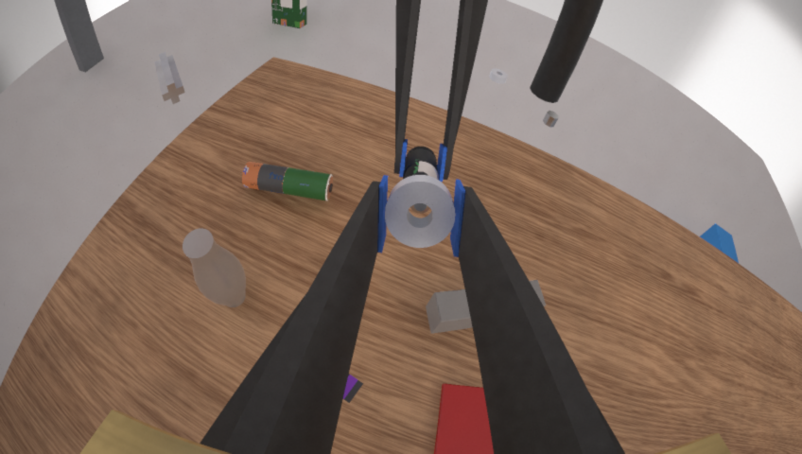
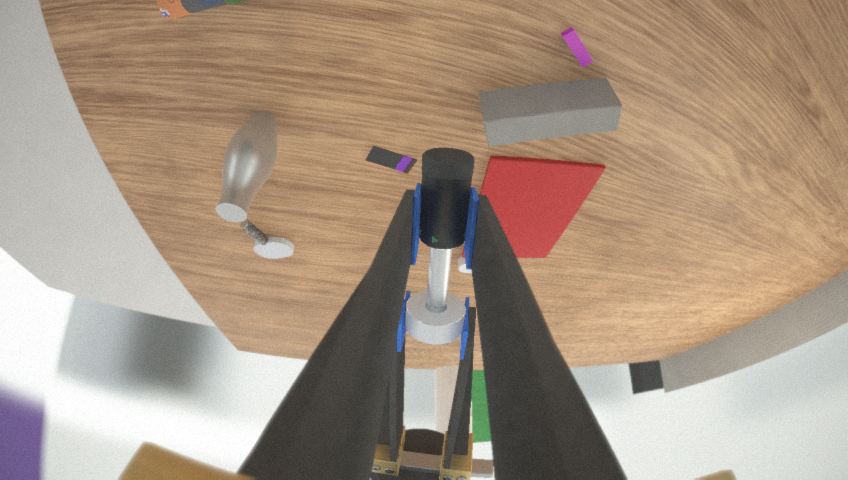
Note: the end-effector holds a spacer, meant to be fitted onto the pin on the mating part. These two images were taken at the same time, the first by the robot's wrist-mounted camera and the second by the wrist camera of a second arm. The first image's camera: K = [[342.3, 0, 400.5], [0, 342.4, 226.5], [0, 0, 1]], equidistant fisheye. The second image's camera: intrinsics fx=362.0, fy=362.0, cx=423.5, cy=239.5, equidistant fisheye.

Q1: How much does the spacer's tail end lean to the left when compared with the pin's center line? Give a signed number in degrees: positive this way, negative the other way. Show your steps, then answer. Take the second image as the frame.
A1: Leading end at (436, 306)
10 mm back along its center line: (433, 325)
If it were straight, that would be at (434, 324)
The difference has a component of 0.4 px to the left
At about 2.47 px/mm, that's 0.4 / 2.47 = 0.2 mm
Its tail end leans asin(0.2 / 10) = 1° that way, so its leading end points to the right
Final answer: 1

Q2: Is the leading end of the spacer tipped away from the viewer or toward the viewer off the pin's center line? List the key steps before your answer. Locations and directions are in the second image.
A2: Leading end at (436, 306)
10 mm back along its center line: (433, 325)
If it were straight, that would be at (434, 324)
The difference has a component of 1.4 px toward the viewer
At about 1.72 px/mm, that's 1.4 / 1.72 = 0.8 mm
Its tail end leans asin(0.8 / 10) = 5° that way, so its leading end points away from the viewer
Final answer: Away

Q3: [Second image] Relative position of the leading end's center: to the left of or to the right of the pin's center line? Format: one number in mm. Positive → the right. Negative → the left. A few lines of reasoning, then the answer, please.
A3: Leading end at (436, 306), pin at (436, 304)
Gap along the axis ≈ 1.0 mm
Pushed straight on, it lands at (436, 304)
Its miss has a component of 0.1 px to the left
Scale that way ≈ 2.59 px/mm
Offset = 0.1 / 2.59 = 0.0 mm
Final answer: 0.0
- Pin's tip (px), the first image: (420, 205)
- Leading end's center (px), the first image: (420, 206)
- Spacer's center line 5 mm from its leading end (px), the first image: (420, 211)
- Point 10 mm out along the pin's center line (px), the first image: (420, 217)
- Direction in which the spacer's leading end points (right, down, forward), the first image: [0.07, -0.37, 0.92]
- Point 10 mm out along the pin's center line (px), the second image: (434, 322)
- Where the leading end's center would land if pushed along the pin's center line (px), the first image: (420, 205)
